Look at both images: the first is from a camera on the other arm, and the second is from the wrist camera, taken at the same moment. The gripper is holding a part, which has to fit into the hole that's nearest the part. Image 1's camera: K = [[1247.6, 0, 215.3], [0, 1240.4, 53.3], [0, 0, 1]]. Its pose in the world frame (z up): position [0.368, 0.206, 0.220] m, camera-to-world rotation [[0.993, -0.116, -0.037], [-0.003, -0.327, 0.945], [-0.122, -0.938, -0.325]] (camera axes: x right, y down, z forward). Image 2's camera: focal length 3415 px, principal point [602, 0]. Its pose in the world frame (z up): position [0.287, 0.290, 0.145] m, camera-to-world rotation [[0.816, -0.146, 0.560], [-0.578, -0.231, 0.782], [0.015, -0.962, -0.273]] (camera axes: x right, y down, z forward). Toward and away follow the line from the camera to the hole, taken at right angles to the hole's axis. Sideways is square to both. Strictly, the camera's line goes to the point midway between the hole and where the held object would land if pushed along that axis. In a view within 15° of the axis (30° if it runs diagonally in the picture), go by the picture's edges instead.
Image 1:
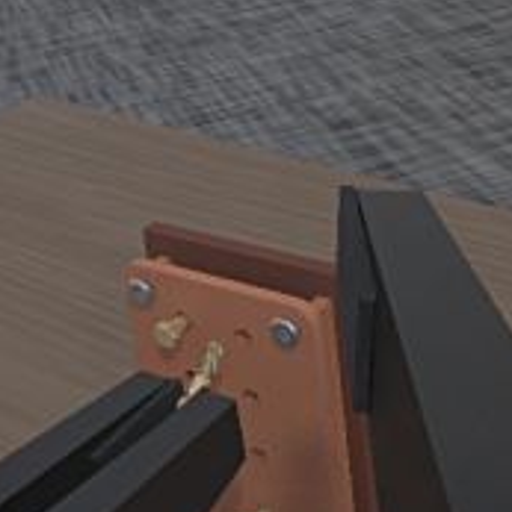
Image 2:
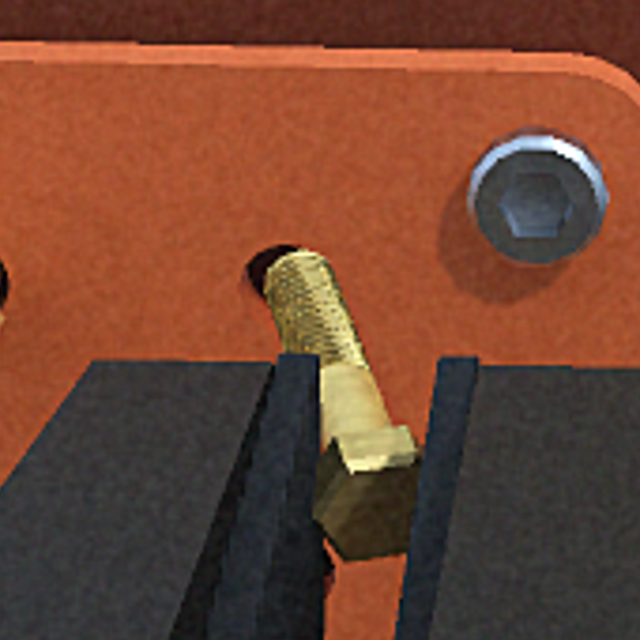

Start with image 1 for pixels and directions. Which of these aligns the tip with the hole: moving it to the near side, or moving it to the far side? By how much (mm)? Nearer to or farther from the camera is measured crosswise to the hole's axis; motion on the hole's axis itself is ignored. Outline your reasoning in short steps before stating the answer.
Image 1: tip at [214, 348], hole at [242, 338]
Image 2: tip at [298, 279], hole at [286, 289]
Let g be the gap along the axis, d the offset away from image 1's camera, and s the offset downward in image 1
s ≈ -1.9 mm
In image 1 it looks 5.0 mm out along the axis: 0.75 g + 0.66 d = 5.0
In image 2 it looks -0.5 mm out along the axis: 0.37 g + 0.81 d + 0.45 s = -0.5
Solving: g = 10.5 mm, d = -4.4 mm
=> far side, 4.4 mm
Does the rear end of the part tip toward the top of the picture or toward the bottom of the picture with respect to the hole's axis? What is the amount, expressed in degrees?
down, 21°
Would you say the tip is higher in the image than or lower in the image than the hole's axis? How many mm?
higher, 1.9 mm
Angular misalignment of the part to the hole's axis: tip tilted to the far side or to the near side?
far side
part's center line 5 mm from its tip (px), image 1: [206, 368]
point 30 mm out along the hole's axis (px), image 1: [143, 425]
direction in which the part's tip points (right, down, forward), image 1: [0.29, -0.54, 0.79]
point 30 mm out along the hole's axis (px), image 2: [194, 587]
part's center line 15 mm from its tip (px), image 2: [375, 495]
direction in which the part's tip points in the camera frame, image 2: [-0.27, -0.47, 0.84]
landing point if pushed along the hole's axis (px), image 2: [323, 196]
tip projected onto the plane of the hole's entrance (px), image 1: [247, 320]
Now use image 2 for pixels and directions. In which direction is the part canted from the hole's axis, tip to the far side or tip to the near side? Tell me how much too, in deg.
near side, 7°
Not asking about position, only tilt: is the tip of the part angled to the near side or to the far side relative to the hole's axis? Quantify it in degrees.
near side, 7°
